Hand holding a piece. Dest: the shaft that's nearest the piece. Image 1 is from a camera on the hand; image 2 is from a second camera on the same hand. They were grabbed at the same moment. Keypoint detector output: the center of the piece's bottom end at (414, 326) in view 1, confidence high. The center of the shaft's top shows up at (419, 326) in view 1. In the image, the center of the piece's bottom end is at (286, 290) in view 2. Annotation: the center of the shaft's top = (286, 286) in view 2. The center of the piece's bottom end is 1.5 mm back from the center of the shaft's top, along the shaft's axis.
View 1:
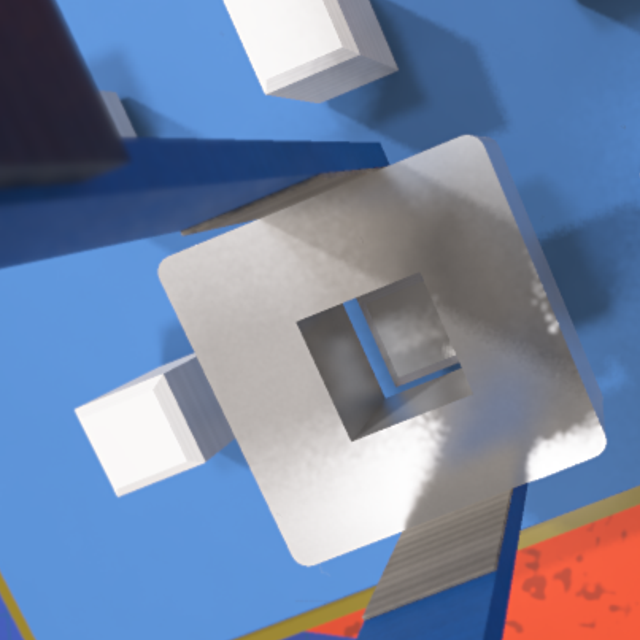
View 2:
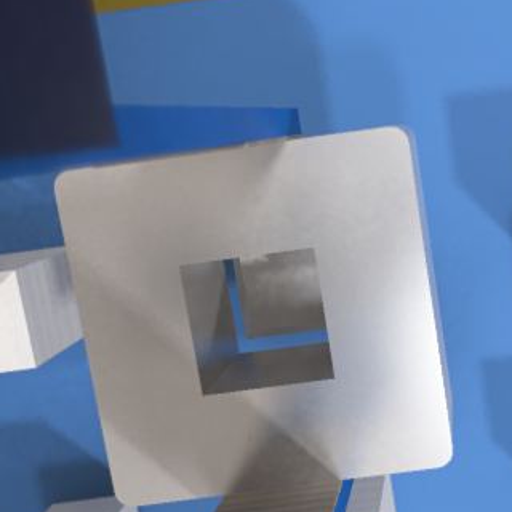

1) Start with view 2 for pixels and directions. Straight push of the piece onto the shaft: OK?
Yes. It's lined up and straight, so slide it straight on.
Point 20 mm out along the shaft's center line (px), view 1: (391, 354)
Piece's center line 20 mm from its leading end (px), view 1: (387, 355)
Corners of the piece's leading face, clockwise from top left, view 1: (217, 245), (493, 132), (606, 405), (340, 508)
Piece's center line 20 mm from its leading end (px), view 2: (259, 320)
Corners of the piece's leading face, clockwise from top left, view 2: (112, 163), (413, 122), (454, 413), (166, 450)
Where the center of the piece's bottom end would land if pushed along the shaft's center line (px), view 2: (288, 288)
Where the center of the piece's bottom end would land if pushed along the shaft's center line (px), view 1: (416, 324)
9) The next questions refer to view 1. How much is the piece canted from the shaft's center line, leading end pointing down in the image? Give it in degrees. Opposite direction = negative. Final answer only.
0
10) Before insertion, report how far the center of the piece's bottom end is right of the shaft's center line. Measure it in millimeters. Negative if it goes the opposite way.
-0.5
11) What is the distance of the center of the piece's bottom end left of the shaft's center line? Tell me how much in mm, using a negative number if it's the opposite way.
0.5
